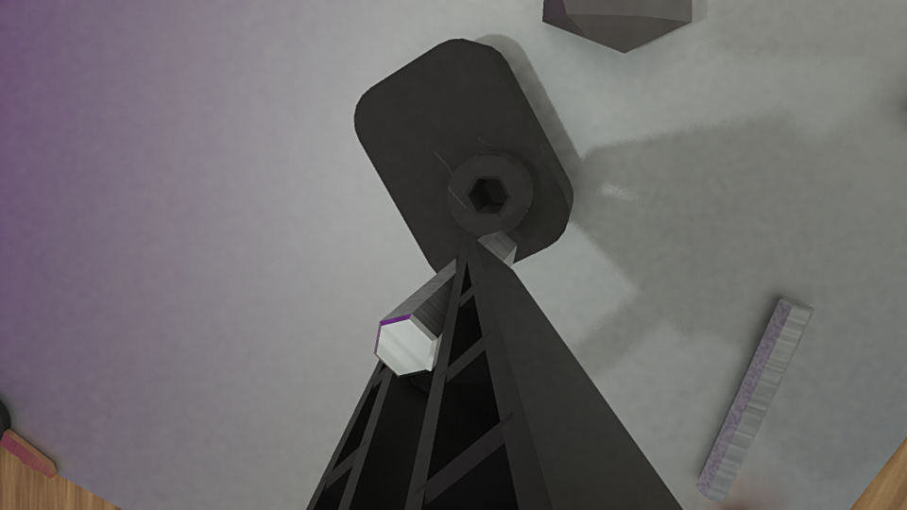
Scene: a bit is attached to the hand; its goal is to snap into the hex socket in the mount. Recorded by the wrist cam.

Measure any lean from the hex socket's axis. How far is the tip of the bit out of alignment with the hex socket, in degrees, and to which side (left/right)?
2 degrees, right
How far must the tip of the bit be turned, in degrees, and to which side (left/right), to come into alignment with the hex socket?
2 degrees, left
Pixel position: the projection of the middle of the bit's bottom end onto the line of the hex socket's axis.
(477, 206)
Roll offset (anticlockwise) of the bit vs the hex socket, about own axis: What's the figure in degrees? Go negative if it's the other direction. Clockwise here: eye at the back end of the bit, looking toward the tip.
19
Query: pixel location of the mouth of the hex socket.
(487, 197)
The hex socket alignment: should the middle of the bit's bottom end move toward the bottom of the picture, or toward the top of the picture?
up
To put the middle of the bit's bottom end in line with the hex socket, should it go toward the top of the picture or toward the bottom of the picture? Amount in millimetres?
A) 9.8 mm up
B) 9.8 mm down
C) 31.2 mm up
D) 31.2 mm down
A
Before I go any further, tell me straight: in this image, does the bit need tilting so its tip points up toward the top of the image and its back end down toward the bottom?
Yes
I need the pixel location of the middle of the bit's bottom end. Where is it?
(498, 249)
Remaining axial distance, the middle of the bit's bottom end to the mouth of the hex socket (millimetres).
Hard to tell when looking along the axis: probably 4 to 21 mm. A side view would help.
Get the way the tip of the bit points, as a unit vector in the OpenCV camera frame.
[0.26, -0.21, 0.94]
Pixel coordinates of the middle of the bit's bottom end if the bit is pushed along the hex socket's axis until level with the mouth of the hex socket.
(505, 237)
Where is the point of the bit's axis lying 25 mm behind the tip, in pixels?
(472, 275)
